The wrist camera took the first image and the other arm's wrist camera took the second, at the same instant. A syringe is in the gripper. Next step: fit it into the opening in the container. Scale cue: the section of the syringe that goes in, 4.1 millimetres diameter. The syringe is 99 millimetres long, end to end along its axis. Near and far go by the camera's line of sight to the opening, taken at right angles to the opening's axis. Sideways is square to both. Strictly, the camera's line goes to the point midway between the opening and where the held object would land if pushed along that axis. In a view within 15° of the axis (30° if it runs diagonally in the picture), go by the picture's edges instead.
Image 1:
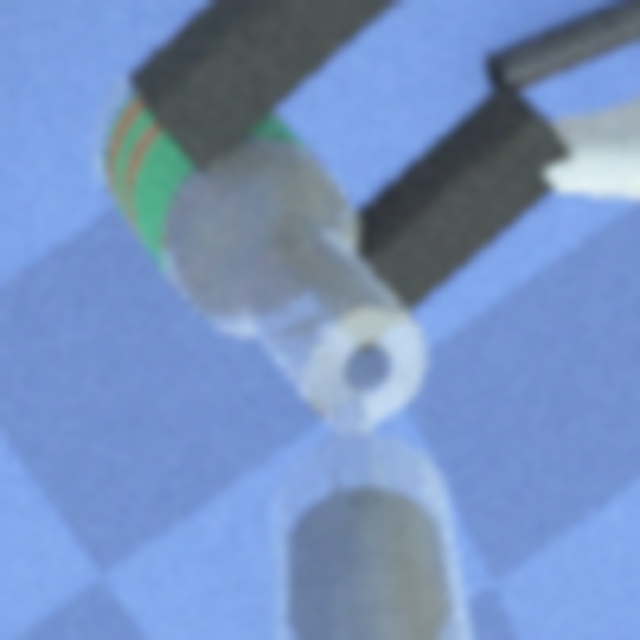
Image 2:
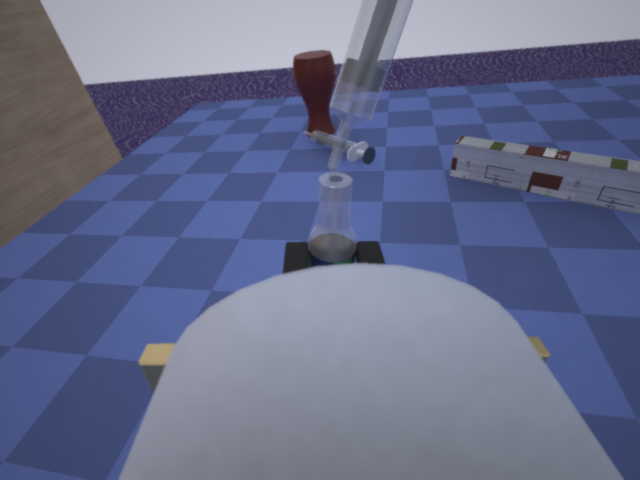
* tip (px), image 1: [351, 415]
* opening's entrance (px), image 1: [367, 369]
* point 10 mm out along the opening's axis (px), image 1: [413, 425]
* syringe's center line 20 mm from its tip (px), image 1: [361, 521]
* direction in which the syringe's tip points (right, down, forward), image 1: [-0.02, -0.54, 0.84]
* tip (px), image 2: [331, 168]
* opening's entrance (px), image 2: [335, 178]
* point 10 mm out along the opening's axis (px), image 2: [337, 149]
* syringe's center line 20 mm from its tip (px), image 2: [351, 108]
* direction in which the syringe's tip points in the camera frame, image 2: [-0.30, 0.87, 0.39]
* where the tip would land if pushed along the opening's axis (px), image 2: [331, 174]
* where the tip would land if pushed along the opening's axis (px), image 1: [343, 405]
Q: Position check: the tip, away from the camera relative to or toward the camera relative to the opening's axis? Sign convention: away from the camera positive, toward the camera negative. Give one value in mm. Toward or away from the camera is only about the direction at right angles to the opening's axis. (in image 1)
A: 1.3
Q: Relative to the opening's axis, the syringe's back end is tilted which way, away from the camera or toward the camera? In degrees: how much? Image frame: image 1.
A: 17° toward
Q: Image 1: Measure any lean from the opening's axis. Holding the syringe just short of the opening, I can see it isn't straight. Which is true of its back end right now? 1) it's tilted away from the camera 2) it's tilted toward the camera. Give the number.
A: 2
